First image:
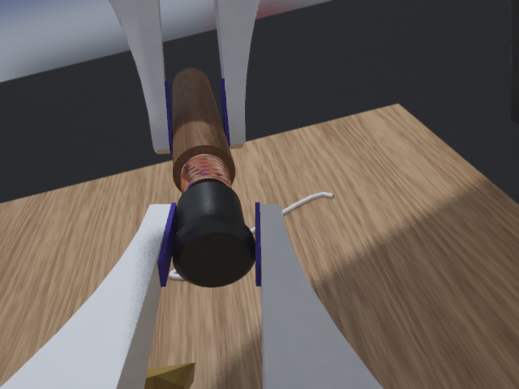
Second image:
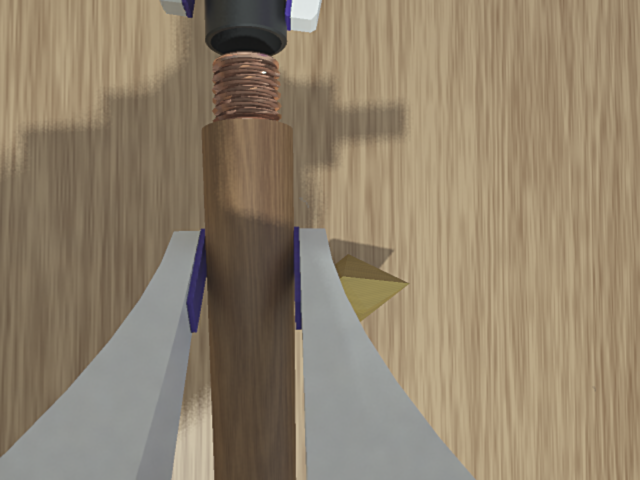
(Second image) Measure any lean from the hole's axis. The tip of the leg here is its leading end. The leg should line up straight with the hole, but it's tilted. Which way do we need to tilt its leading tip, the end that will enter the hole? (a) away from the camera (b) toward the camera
a
